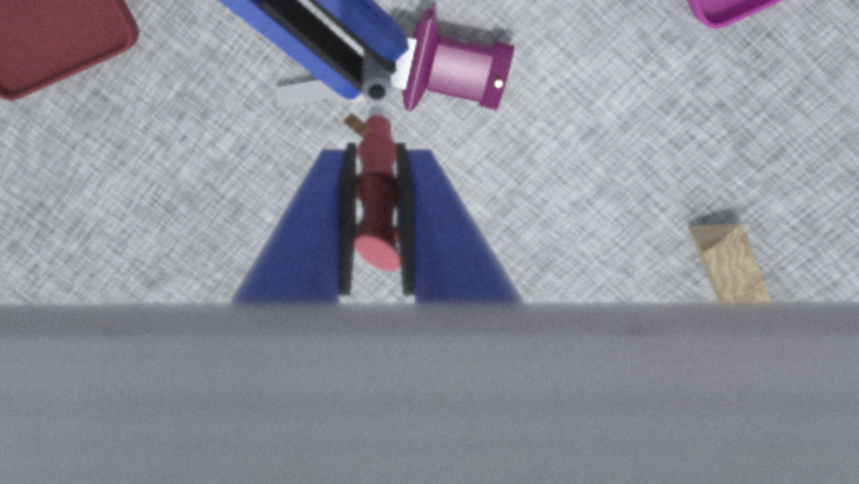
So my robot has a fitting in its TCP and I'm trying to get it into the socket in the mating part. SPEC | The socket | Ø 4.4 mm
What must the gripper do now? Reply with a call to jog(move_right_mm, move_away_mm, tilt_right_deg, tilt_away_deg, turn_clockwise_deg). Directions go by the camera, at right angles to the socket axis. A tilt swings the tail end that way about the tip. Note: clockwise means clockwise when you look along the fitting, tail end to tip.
jog(0.0, -0.1, 0, 0, 0)
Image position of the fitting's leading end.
[377, 112]
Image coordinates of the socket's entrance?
[377, 92]
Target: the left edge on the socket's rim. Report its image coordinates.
[367, 92]
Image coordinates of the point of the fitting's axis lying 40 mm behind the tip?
[377, 228]
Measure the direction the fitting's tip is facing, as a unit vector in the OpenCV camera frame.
[0.00, -0.48, 0.88]
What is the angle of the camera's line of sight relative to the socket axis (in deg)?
28 degrees
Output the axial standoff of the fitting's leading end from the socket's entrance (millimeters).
9.1 mm
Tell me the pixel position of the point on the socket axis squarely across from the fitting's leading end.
[377, 111]
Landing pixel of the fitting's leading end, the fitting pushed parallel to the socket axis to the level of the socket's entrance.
[377, 92]
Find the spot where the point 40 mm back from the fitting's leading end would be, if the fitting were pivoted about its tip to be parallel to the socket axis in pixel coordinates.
[377, 228]
